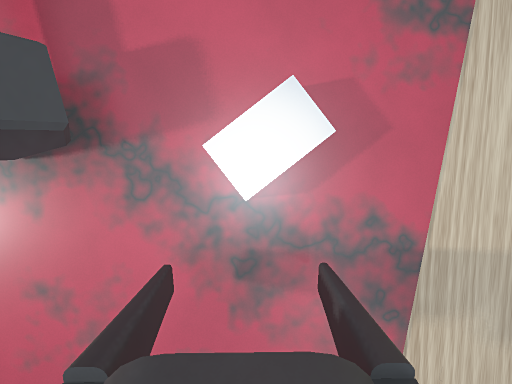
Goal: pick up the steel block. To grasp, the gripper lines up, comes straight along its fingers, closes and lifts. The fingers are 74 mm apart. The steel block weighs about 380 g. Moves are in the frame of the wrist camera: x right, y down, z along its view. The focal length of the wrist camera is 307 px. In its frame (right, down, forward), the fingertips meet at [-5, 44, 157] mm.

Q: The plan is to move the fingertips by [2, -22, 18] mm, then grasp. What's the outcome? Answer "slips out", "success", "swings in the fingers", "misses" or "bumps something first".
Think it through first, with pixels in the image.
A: Open fingertips: [185, 231] and [315, 230]
Their height above the table: 5 mm
Way in: clear.
Between the pads: nothing. They close 10 mm to the side of it.
Answer: misses
